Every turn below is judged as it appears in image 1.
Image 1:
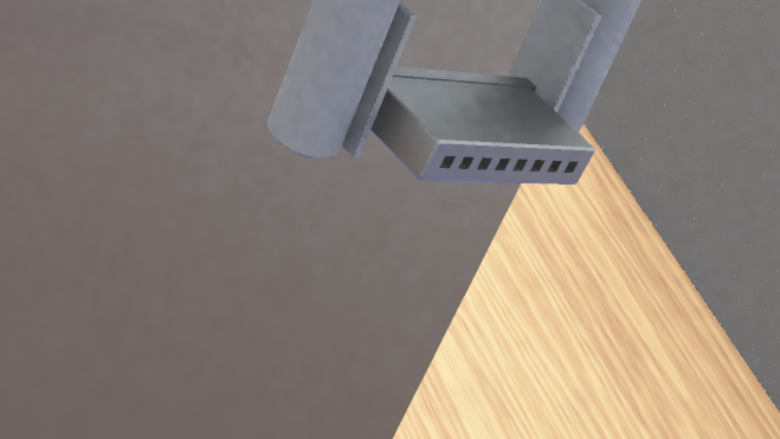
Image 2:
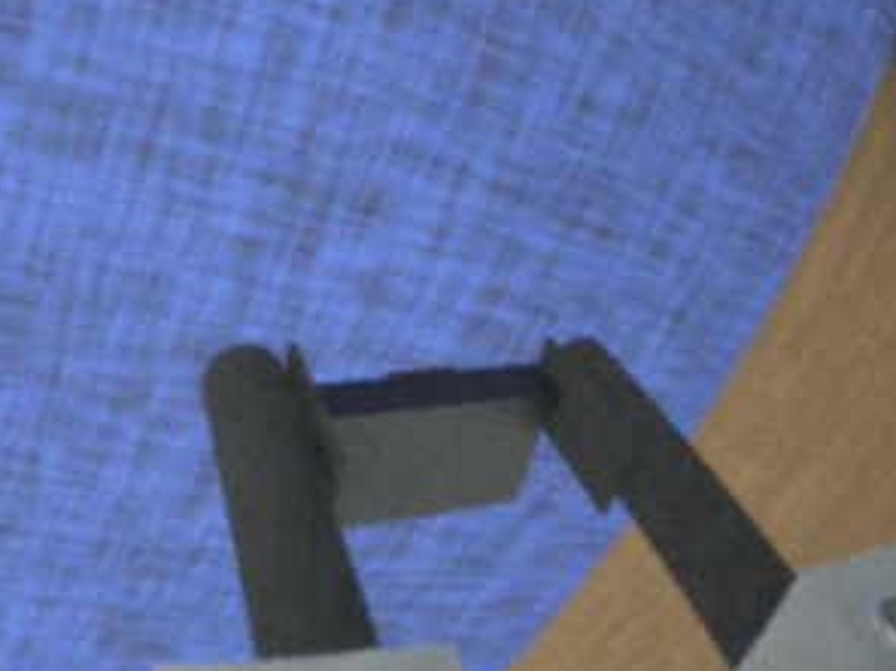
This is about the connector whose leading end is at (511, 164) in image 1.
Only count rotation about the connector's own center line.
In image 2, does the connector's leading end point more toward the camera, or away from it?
away
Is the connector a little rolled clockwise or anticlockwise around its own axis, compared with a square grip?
clockwise
